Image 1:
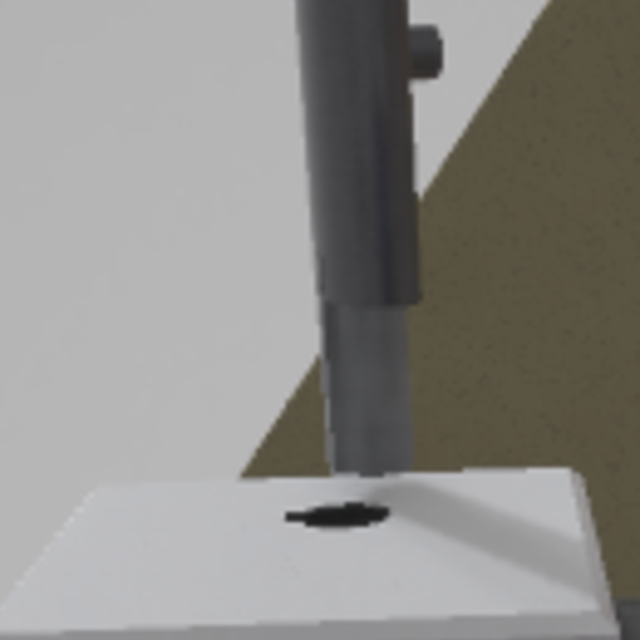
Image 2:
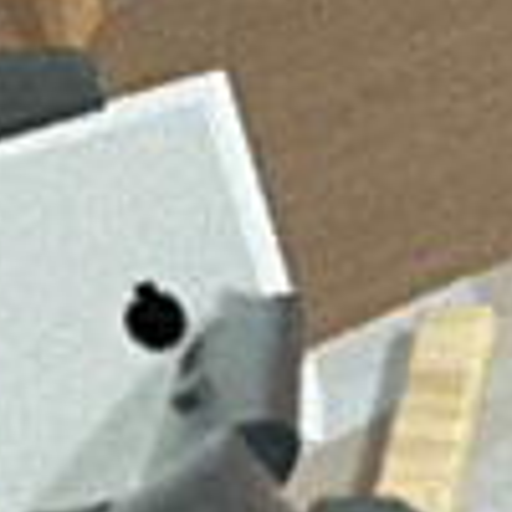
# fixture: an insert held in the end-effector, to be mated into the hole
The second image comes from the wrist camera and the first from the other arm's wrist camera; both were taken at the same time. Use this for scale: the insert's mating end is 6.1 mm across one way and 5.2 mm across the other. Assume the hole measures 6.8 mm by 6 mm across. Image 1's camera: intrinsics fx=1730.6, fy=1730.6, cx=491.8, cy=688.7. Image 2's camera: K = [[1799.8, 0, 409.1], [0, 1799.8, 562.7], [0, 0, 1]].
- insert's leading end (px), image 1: (378, 468)
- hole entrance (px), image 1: (344, 515)
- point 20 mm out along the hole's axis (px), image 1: (323, 207)
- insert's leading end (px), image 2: (246, 316)
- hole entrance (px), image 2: (155, 320)
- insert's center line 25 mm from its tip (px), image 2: (234, 379)
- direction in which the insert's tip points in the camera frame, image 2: [-0.04, -0.34, 0.94]
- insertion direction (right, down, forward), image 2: [-0.04, -0.34, 0.94]
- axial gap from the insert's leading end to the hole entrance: 1 mm
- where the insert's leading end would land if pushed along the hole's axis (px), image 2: (247, 314)
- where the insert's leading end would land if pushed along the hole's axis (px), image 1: (379, 481)

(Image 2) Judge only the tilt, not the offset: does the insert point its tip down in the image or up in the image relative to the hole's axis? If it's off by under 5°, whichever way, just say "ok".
ok

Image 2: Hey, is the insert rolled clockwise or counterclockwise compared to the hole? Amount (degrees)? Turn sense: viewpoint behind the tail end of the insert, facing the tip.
counterclockwise, 19°
